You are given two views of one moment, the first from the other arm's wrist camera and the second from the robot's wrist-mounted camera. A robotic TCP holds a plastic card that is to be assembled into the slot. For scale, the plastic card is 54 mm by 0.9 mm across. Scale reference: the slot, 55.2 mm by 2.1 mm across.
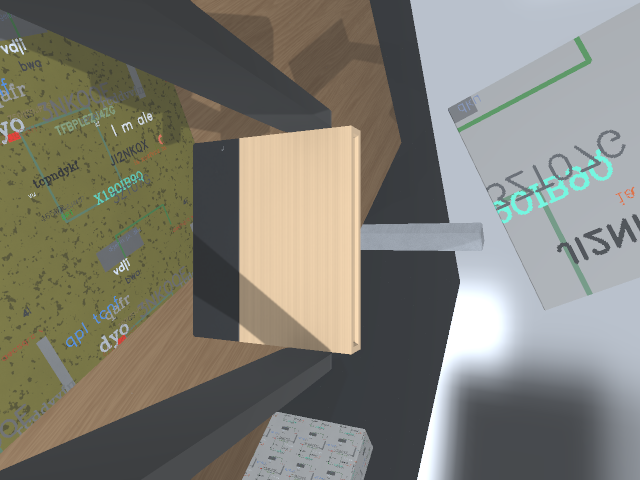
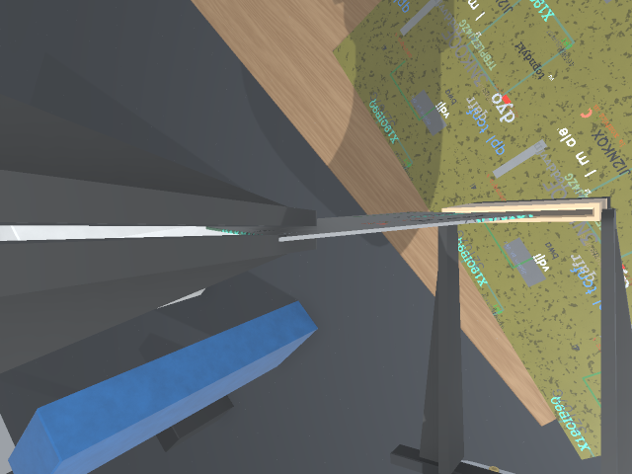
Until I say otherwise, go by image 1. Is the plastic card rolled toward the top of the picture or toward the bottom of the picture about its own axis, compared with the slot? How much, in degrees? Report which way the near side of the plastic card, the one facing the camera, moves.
Up, 1°
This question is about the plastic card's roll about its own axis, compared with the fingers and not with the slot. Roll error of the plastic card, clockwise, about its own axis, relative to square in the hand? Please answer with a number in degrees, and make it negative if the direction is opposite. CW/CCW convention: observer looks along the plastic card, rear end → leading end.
3
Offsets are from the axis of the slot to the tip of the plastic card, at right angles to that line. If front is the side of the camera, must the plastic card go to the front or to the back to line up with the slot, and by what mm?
To the front, 3.1 mm.
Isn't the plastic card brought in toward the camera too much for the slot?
No
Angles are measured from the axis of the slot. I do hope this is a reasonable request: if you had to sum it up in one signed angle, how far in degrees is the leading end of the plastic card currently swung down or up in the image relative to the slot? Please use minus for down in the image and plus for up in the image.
-24°
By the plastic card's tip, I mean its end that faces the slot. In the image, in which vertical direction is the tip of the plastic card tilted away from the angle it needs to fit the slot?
Down
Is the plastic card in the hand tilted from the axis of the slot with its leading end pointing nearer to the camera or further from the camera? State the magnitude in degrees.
Nearer, 2°
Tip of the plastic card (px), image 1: [493, 205]
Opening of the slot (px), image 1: [356, 239]
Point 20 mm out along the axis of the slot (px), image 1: [430, 239]
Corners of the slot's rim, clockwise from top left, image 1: [354, 137], [357, 138], [357, 341], [354, 342]
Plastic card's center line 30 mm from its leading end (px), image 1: [627, 145]
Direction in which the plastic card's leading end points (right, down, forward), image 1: [-0.83, 0.41, 0.38]
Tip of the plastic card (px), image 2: [464, 214]
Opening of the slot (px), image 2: [513, 214]
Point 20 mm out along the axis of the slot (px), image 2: [500, 218]
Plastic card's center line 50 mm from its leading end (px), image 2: [348, 223]
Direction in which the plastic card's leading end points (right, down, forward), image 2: [0.87, -0.08, 0.49]
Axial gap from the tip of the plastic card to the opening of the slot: 34.5 mm
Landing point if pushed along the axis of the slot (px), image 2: [492, 207]
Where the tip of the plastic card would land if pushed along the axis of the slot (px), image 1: [359, 209]
